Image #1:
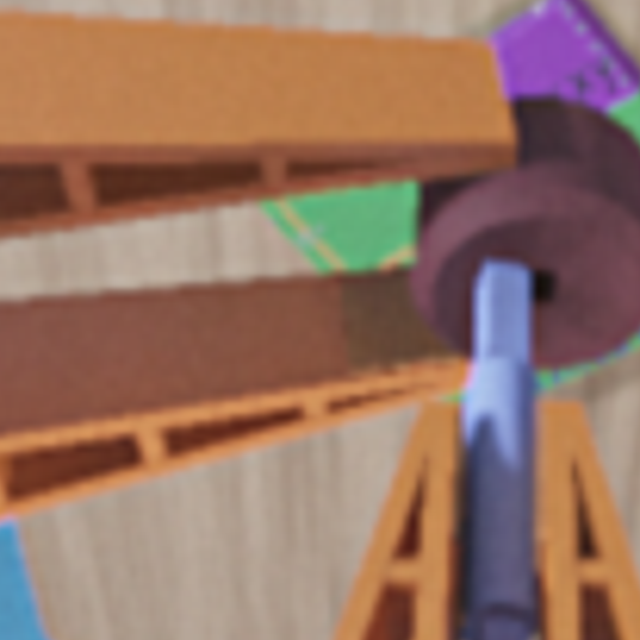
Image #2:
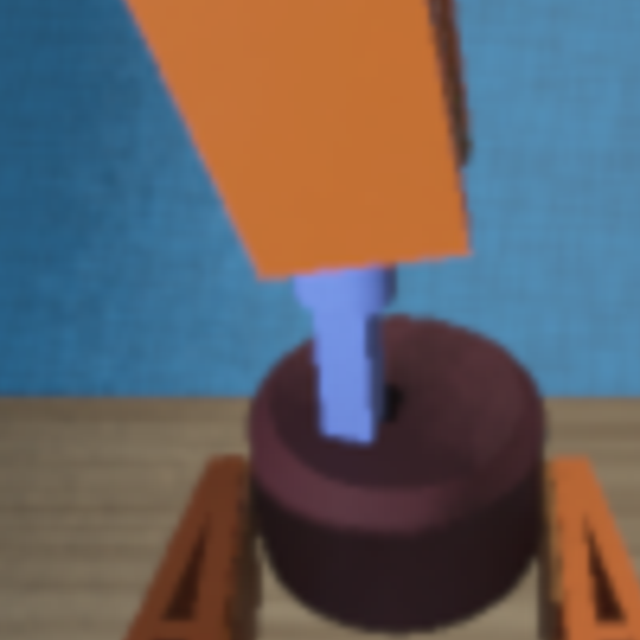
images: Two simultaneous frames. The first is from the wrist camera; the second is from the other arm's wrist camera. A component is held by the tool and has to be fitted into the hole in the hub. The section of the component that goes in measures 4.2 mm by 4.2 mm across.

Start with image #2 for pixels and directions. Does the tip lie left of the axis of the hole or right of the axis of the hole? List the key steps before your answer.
Tip at [355, 422], hole at [375, 401]
Gap along the axis ≈ 0.6 mm
Pushed straight in, it lands at [355, 427]
Its miss has a component of 21.2 px left
Scale that way ≈ 11.6 px/mm
Offset = 21.2 / 11.6 = 1.8 mm
Answer: Left

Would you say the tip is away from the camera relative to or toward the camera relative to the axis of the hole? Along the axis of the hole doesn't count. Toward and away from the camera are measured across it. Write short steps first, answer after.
Image #2: tip at [355, 422], hole at [375, 401]
Image #1: tip at [503, 279], hole at [534, 286]
Let g be the gap along the axis, d the offset away from image #2's camera, and s the offset to the right in image #2
s ≈ -1.8 mm
In image #2 it looks -1.7 mm out along the axis: 0.72 g + 0.7 d + 0.01 s = -1.7
In image #1 it looks -3.2 mm across the axis (right is positive): 1.0 d + 0.08 s = -3.2
Solving: g = 0.6 mm, d = -3.1 mm
Answer: Toward

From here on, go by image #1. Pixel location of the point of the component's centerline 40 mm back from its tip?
[500, 598]

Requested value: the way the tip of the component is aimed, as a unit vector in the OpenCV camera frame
[0.00, -0.76, 0.65]

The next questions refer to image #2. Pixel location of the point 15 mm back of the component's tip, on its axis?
[345, 287]

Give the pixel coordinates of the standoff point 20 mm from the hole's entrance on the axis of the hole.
[364, 218]

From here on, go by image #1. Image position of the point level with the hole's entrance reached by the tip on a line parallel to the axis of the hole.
[503, 275]
